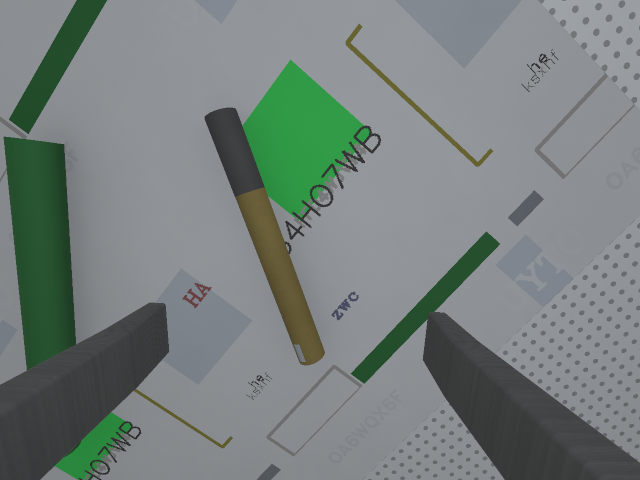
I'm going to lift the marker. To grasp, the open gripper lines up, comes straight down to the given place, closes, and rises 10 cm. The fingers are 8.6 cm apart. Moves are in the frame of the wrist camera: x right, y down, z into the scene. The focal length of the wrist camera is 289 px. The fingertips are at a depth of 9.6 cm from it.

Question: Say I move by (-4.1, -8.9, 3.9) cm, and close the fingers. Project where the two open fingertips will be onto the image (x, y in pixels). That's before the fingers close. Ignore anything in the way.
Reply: (123, 112) and (306, 118)

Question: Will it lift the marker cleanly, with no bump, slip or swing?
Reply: No.

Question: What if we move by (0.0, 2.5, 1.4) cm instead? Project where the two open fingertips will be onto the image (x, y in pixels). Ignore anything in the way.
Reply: (186, 384) and (412, 391)

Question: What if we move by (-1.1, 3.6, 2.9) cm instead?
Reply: (176, 390) and (374, 396)

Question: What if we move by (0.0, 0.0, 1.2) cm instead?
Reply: (184, 319) and (413, 326)

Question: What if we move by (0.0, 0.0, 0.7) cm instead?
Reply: (177, 323) and (419, 330)

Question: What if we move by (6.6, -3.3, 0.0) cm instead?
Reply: (366, 228) and (622, 237)

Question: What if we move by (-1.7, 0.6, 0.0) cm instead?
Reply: (117, 345) and (375, 354)

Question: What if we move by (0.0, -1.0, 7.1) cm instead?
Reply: (232, 273) and (380, 278)
